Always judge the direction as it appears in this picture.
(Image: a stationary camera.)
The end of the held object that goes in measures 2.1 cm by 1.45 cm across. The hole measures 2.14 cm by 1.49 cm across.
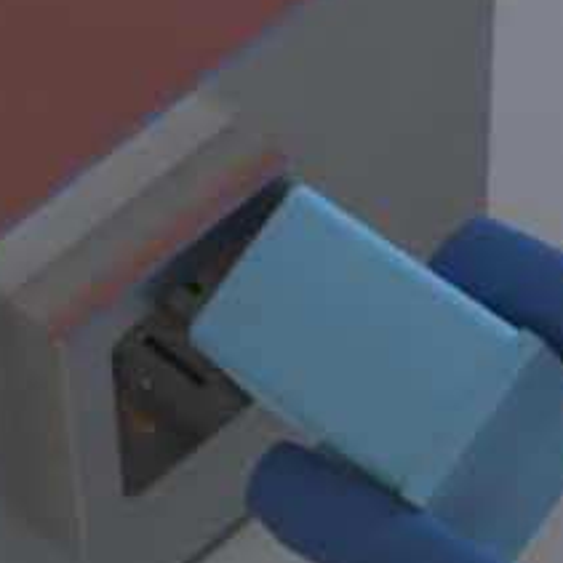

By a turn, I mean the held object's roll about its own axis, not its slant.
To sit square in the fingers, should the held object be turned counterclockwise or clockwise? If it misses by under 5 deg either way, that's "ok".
clockwise
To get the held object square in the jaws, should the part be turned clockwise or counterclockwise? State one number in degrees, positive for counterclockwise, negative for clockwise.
-8.8
